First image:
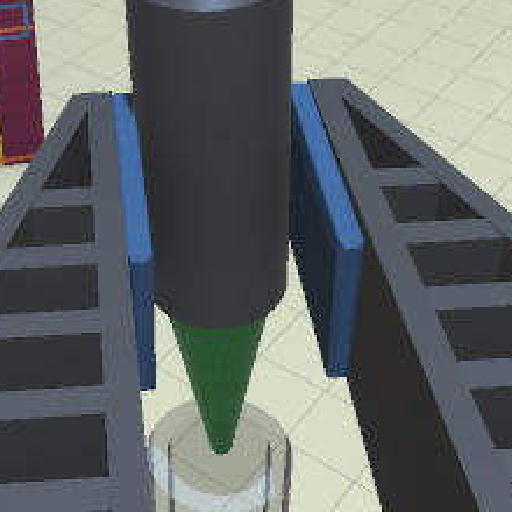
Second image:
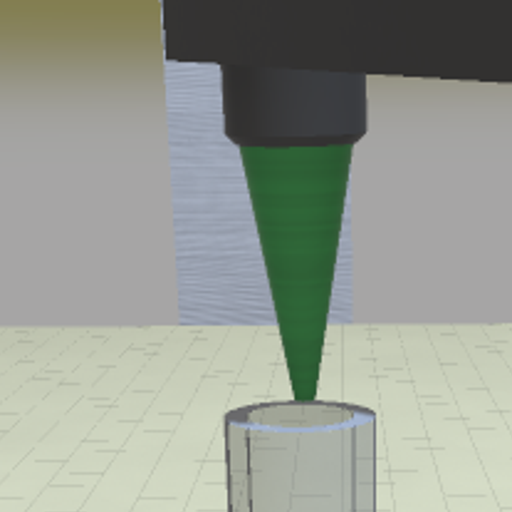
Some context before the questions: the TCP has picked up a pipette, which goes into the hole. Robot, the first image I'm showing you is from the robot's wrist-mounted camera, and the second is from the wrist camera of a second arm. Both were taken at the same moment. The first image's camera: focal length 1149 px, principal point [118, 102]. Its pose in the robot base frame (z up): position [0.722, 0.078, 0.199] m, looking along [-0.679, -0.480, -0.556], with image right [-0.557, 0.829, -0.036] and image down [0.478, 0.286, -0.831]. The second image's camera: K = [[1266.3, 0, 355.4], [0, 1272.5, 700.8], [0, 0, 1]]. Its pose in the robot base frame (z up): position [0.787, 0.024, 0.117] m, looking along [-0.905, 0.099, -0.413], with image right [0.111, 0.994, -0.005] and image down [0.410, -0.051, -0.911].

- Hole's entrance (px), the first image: [219, 451]
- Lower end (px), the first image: [221, 446]
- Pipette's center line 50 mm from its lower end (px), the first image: [211, 101]
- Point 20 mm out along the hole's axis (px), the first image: [221, 331]
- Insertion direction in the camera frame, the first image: [0.04, 0.83, 0.56]
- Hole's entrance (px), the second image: [300, 415]
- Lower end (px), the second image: [304, 399]
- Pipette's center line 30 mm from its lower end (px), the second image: [294, 105]
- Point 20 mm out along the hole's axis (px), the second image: [295, 227]
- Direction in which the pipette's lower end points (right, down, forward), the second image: [0.02, 0.89, 0.45]
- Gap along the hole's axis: 1.9 mm
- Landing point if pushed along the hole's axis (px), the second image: [305, 416]
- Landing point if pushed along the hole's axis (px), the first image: [221, 457]

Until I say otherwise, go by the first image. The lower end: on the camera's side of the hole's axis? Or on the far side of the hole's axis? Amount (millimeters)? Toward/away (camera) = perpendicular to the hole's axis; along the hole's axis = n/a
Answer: Camera's side, 0.8 mm

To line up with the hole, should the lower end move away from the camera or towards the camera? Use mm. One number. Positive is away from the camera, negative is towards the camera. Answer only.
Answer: 0.8

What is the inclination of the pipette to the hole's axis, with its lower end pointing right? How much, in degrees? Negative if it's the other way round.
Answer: 2

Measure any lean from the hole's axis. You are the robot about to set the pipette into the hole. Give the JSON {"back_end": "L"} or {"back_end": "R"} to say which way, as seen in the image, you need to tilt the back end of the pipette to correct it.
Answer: {"back_end": "R"}

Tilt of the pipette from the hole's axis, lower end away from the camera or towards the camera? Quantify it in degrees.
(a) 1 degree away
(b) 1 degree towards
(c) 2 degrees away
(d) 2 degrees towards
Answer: c
